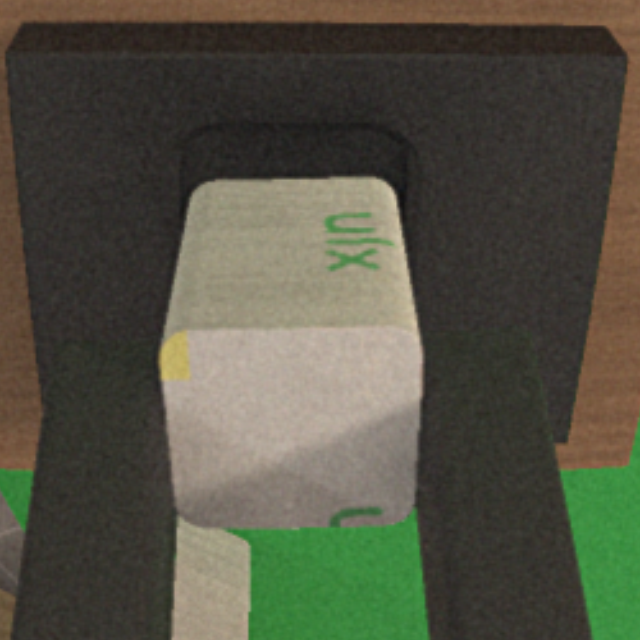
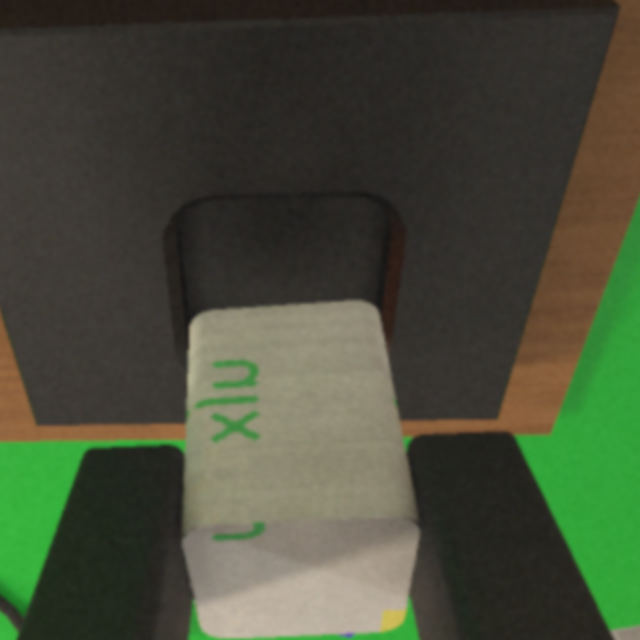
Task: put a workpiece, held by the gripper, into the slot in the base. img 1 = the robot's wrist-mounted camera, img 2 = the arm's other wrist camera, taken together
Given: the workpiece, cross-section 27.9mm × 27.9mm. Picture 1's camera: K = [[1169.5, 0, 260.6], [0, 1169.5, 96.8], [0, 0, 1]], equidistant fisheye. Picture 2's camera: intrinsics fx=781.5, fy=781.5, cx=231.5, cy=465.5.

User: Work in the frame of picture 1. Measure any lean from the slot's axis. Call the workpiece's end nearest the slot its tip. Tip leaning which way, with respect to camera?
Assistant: Away from the camera.

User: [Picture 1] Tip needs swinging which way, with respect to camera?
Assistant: Toward the camera.

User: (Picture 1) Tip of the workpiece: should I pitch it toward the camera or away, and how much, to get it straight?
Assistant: Toward, 3°

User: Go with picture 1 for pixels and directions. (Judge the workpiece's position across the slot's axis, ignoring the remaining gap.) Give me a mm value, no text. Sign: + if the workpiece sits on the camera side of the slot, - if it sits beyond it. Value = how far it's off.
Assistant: 3.5

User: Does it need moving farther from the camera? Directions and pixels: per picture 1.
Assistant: Yes.

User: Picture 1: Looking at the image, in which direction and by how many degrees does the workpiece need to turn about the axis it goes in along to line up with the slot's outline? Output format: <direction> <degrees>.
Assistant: clockwise 2

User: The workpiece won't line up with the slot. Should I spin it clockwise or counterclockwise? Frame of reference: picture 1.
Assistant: Spin it 2° clockwise.

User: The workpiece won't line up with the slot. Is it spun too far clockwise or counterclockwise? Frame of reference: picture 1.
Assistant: It's spun 2° too far counterclockwise.
